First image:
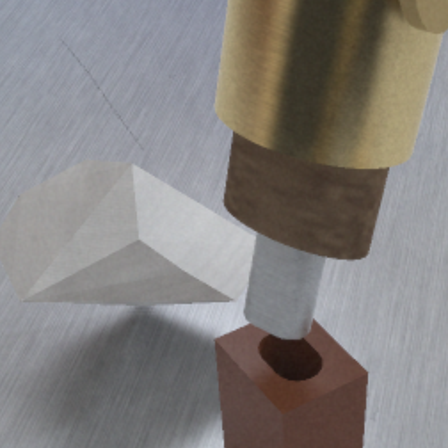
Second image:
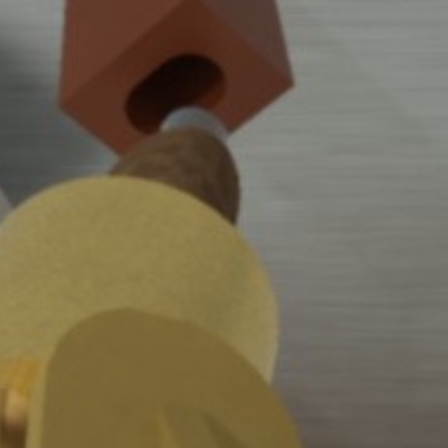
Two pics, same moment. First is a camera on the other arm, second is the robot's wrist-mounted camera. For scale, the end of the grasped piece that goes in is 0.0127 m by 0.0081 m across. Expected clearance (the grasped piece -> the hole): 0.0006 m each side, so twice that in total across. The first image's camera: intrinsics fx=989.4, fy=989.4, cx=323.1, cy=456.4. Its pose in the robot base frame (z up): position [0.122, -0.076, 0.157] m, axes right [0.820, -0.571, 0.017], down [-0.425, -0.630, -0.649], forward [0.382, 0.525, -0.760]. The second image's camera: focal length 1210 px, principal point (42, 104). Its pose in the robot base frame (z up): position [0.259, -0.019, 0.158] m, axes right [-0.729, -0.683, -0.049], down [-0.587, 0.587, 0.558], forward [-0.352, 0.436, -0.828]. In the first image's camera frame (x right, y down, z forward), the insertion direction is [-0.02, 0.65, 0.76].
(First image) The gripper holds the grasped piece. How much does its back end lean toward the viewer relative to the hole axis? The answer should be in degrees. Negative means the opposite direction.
-11.5
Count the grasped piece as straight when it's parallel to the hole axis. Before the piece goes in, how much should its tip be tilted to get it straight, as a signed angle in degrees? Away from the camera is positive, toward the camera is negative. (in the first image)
+11.5°
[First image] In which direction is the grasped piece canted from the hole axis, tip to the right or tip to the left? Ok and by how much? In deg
Left, 10.7 deg
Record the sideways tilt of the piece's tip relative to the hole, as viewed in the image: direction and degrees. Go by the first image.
Left, 10.7°
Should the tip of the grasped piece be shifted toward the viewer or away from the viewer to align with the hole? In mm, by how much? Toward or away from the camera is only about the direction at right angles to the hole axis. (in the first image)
Away, 1 mm
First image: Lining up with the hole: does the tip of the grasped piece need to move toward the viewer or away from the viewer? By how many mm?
Away, 1 mm
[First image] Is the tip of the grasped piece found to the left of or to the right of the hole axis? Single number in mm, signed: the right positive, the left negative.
-2
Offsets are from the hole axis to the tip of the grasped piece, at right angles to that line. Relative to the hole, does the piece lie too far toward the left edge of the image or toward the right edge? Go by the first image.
It lies too far toward the left edge.
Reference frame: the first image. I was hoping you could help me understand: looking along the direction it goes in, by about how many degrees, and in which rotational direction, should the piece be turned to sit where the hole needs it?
22.9° clockwise
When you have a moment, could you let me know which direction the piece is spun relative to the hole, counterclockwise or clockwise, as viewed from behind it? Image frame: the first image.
Counterclockwise
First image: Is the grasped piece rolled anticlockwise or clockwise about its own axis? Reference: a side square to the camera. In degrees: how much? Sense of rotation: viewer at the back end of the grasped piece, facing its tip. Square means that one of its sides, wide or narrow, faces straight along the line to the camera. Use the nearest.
Clockwise, 27.6 deg
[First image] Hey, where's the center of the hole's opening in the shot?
(290, 355)
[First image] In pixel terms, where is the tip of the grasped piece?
(276, 323)
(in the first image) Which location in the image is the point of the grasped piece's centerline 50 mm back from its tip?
(333, 29)
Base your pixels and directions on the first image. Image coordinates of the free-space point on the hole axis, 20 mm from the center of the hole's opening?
(289, 269)
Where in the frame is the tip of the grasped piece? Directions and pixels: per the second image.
(186, 151)
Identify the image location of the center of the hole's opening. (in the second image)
(175, 96)
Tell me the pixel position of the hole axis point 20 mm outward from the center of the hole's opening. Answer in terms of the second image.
(182, 195)
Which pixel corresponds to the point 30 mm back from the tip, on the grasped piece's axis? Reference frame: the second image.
(132, 289)
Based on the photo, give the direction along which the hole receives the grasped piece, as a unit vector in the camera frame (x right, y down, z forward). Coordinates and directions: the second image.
[0.05, -0.56, 0.83]
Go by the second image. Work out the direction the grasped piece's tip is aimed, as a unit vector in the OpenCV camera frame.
[0.28, -0.42, 0.86]
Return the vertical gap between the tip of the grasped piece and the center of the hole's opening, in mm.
9 mm
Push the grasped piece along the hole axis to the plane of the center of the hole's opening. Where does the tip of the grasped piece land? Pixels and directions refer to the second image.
(183, 110)
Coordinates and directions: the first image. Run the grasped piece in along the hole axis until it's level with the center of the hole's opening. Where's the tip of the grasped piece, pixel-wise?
(277, 358)
